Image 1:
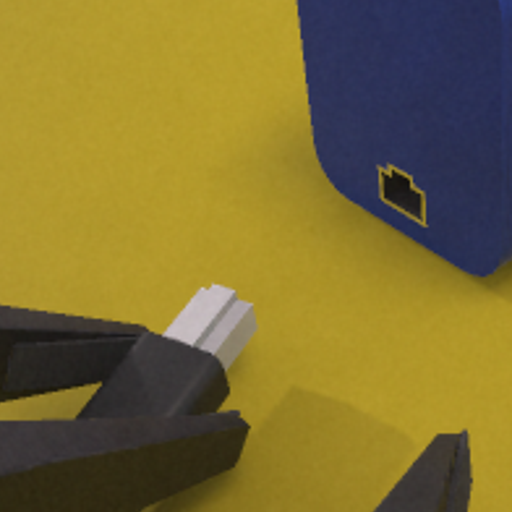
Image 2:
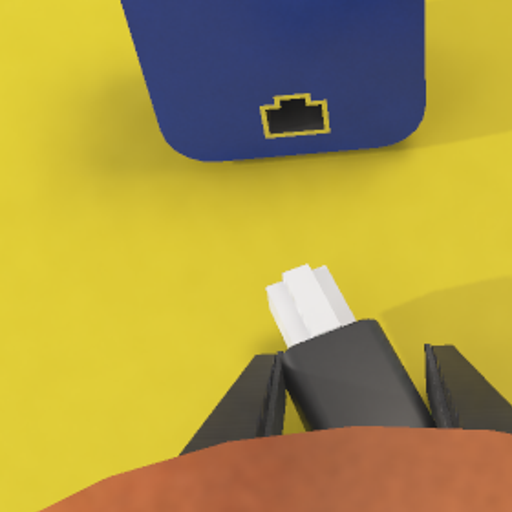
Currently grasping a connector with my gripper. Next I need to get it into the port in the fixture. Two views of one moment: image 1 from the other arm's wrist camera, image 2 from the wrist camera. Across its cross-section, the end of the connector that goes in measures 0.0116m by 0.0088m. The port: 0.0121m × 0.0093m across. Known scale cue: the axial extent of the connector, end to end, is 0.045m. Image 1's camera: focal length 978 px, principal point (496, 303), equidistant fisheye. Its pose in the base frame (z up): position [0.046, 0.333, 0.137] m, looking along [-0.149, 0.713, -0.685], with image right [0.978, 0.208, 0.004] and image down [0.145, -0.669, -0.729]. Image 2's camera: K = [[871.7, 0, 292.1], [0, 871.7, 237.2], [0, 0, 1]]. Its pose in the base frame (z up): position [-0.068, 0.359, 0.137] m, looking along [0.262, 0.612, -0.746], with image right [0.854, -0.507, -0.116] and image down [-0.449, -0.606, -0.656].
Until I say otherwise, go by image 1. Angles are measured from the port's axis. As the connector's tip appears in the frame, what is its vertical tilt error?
Tip tilted up
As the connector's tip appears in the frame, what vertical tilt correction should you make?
Tip tilted down
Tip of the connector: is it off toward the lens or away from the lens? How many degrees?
Away from the lens, 14°
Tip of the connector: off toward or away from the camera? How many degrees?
Away, 14°
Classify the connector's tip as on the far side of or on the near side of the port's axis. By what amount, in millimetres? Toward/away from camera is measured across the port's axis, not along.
Far side, 0.5 mm
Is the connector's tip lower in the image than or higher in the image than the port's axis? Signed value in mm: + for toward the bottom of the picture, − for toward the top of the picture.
0.6
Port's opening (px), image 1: (402, 196)
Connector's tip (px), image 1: (230, 307)
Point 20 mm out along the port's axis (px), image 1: (329, 240)
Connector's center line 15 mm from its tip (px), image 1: (187, 362)
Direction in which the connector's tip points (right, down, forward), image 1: [0.36, -0.66, 0.66]
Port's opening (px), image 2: (295, 119)
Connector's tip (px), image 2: (297, 286)
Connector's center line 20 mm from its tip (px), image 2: (340, 372)
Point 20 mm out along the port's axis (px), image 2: (295, 185)
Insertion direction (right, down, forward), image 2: [0.00, -0.75, 0.66]
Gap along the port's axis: 45.2 mm
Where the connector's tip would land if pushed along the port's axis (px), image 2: (295, 122)
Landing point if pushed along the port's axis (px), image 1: (402, 199)
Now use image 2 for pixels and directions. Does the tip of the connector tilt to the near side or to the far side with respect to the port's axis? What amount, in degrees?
Far side, 1°
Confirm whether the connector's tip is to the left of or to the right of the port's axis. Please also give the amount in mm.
Right, 0.1 mm
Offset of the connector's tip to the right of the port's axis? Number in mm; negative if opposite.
0.1
